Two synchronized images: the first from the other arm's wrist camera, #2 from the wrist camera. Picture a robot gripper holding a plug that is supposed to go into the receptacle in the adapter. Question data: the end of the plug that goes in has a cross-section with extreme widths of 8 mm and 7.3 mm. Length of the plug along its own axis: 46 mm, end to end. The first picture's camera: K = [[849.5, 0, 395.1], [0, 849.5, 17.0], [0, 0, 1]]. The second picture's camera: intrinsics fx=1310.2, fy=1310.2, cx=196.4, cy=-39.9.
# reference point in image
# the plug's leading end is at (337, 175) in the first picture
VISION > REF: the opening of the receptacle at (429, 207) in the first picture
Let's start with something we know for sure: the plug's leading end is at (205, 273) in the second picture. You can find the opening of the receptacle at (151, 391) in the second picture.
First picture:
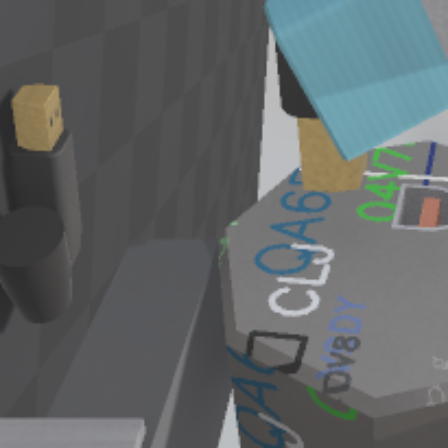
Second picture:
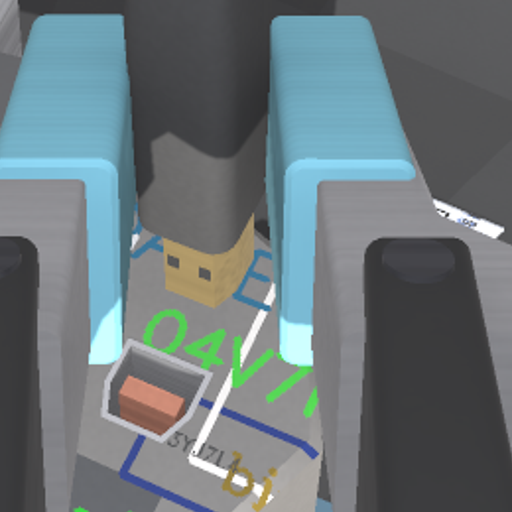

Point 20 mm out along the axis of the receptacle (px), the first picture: (429, 77)
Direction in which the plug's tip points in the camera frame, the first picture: [0.02, 0.90, 0.43]
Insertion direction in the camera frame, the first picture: [0.02, 0.91, 0.42]
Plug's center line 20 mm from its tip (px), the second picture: (202, 150)
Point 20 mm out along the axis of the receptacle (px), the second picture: (146, 278)
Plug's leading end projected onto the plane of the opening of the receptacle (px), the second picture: (204, 294)
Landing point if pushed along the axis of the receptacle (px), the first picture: (338, 199)
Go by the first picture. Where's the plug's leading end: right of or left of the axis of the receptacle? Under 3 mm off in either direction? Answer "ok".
Left
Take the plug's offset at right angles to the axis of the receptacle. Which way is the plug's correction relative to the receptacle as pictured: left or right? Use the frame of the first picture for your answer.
Right
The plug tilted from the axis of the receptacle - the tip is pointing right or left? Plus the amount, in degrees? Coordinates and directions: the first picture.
0.4° right
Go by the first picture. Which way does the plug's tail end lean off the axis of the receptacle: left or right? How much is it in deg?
0.4° left
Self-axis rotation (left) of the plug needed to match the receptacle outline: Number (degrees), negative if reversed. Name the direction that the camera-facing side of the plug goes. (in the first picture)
-0.7
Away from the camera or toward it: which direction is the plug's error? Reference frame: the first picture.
Away from the camera.
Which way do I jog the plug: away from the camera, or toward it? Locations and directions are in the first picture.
toward
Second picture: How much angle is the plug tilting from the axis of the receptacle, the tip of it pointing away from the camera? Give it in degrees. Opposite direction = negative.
-0.6
